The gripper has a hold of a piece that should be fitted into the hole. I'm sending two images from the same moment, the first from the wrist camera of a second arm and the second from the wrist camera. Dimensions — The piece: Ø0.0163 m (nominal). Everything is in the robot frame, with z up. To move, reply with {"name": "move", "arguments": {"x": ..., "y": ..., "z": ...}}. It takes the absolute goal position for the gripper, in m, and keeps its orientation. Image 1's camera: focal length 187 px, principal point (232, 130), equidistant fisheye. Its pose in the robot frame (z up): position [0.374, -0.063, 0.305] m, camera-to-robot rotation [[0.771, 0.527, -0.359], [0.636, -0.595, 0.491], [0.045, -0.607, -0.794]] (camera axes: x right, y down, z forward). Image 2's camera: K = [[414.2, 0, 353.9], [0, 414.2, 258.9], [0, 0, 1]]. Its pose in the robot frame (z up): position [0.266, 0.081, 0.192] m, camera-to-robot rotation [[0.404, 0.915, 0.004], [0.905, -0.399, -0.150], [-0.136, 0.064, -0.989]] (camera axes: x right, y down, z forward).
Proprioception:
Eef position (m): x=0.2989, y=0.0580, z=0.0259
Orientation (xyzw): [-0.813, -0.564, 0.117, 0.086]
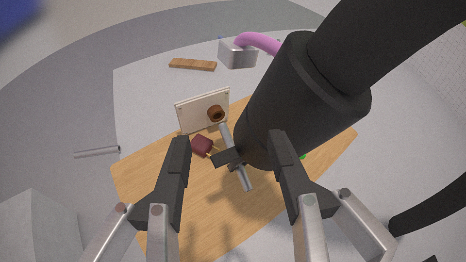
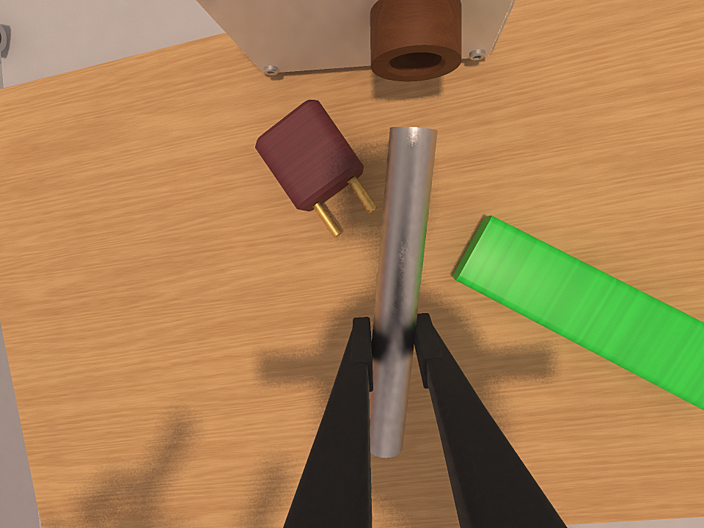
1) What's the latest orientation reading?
[-0.813, -0.564, 0.117, 0.086]
